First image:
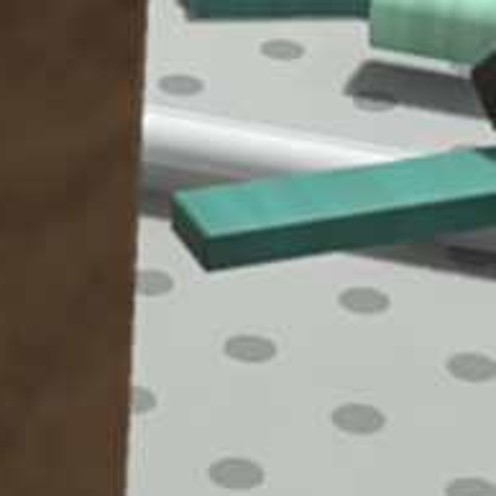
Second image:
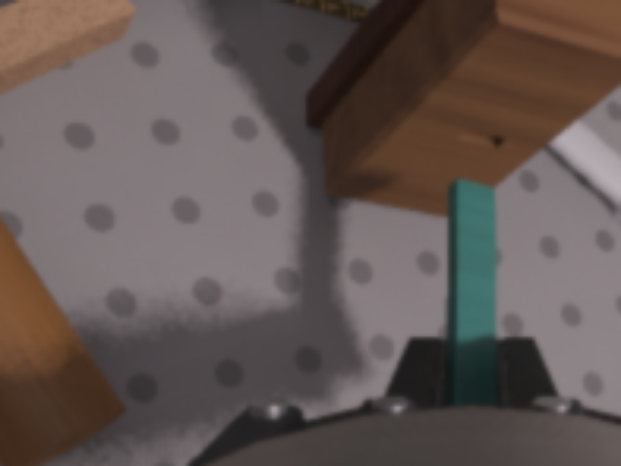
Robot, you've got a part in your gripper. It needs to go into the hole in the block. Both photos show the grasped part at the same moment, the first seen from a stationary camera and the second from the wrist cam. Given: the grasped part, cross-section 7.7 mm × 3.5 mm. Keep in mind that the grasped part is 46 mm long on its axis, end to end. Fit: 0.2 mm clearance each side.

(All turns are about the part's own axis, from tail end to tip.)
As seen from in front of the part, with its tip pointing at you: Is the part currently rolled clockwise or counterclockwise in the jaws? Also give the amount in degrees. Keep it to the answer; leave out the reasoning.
31° counterclockwise
